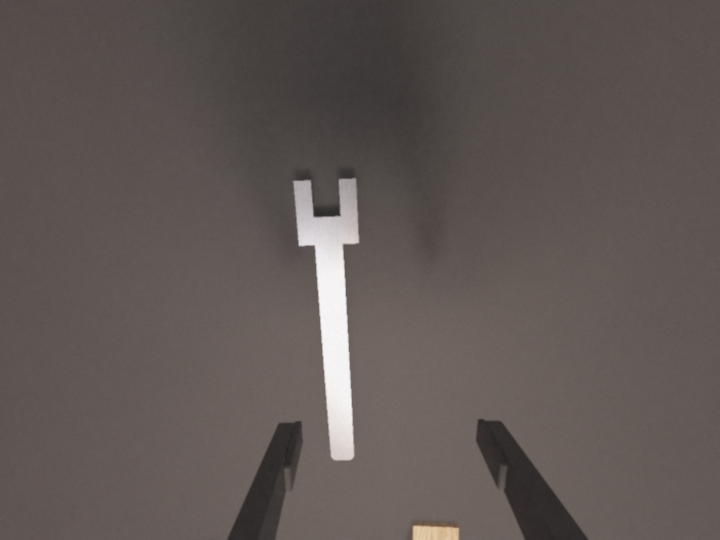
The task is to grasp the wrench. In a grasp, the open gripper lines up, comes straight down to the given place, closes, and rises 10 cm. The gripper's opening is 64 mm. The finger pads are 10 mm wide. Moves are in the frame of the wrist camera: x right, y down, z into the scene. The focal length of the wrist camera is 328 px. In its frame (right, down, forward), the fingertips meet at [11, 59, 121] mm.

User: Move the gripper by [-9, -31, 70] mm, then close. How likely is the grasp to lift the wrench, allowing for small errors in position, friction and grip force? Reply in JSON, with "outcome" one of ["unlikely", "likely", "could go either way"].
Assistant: {"outcome": "likely"}
